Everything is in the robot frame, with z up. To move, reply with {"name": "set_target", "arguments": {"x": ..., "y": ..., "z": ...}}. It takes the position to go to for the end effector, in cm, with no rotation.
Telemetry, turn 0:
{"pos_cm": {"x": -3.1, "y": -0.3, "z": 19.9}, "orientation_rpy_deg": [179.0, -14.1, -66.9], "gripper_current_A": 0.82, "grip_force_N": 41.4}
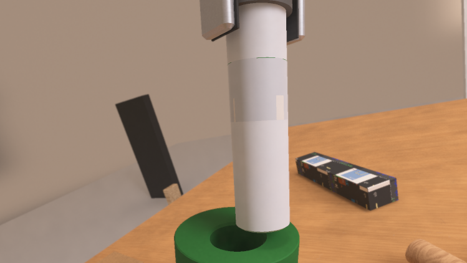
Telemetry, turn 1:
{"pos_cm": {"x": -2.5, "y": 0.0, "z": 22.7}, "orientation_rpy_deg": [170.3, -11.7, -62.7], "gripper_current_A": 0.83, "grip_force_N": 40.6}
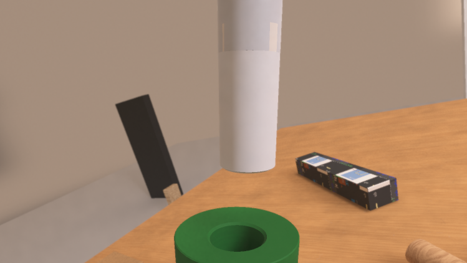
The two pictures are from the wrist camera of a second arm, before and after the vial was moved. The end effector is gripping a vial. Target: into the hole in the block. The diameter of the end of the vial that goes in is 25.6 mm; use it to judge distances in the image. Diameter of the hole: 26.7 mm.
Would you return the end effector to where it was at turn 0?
{"name": "set_target", "arguments": {"x": -3.1, "y": -0.3, "z": 19.9}}
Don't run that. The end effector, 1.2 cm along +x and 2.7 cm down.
{"name": "set_target", "arguments": {"x": -1.3, "y": 0.0, "z": 20.0}}
